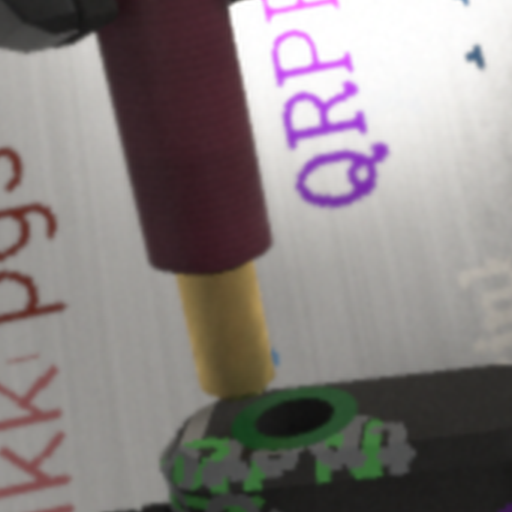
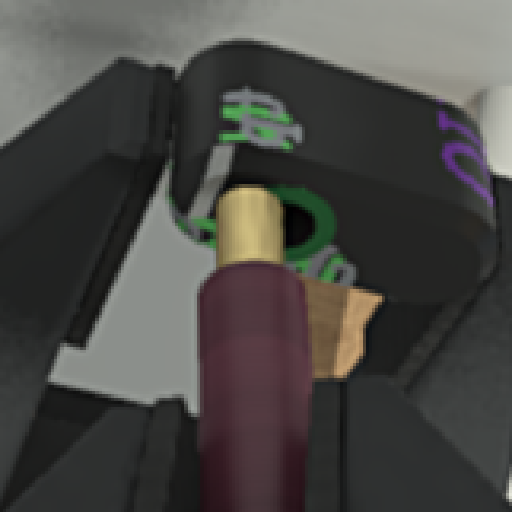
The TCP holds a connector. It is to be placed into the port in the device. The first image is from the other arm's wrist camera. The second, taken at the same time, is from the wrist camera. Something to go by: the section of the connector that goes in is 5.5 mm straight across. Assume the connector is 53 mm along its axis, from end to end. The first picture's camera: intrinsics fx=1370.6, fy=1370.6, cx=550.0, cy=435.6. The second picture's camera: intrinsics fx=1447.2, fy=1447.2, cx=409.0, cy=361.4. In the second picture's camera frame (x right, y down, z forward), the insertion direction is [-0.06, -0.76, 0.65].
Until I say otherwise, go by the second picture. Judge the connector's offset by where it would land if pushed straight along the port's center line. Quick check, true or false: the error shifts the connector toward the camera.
True
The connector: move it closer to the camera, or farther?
Farther
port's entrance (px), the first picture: [294, 417]
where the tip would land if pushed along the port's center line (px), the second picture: [248, 192]
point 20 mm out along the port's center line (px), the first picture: [231, 153]
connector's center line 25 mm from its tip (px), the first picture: [169, 48]
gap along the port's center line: 1.5 mm
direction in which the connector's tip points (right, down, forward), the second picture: [-0.10, -0.75, 0.65]
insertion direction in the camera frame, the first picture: [0.11, 0.86, 0.50]
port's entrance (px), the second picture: [283, 225]
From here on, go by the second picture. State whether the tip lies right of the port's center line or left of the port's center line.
left
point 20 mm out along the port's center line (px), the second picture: [283, 401]
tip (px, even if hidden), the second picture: [248, 204]
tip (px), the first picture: [239, 389]
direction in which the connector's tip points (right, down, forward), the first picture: [0.07, 0.87, 0.49]
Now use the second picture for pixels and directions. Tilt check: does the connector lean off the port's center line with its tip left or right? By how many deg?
left, 2.5 deg
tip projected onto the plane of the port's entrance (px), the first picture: [244, 407]
